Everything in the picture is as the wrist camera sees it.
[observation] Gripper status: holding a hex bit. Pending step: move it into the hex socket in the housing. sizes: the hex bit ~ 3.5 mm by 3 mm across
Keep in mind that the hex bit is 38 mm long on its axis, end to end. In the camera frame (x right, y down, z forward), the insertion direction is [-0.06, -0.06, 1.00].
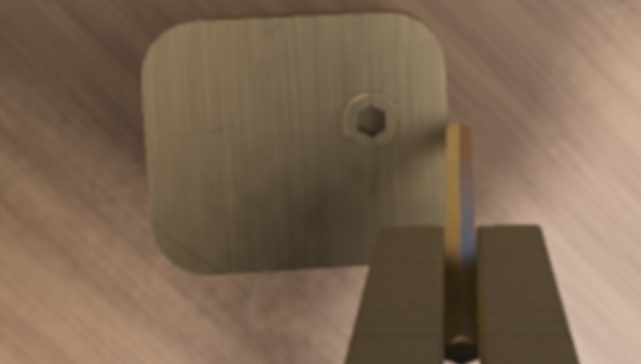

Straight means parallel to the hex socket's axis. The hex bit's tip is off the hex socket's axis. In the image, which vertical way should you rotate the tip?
Down
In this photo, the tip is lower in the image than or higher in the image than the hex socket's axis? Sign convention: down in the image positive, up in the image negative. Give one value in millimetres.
1.6
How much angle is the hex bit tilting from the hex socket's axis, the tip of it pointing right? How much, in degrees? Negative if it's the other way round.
3.4
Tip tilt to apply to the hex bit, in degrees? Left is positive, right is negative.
+3.4°
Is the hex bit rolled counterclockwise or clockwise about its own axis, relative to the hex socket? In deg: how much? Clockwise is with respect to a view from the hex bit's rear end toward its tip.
clockwise, 1.1°
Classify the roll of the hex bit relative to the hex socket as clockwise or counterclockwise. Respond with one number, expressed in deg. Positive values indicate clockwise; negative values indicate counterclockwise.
1.1
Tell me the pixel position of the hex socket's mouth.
(371, 121)
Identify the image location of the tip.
(459, 133)
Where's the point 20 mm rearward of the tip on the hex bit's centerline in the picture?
(460, 229)
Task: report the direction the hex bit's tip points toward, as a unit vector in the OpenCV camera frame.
[0.00, -0.40, 0.92]
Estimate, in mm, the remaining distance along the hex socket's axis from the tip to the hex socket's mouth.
Can't tell exactly when looking along the axis: probably 0 to 9 mm. A side view would help.
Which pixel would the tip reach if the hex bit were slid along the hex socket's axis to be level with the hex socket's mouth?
(458, 132)
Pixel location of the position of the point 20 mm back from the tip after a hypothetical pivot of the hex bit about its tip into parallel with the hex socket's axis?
(472, 166)
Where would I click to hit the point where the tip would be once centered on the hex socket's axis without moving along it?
(371, 122)
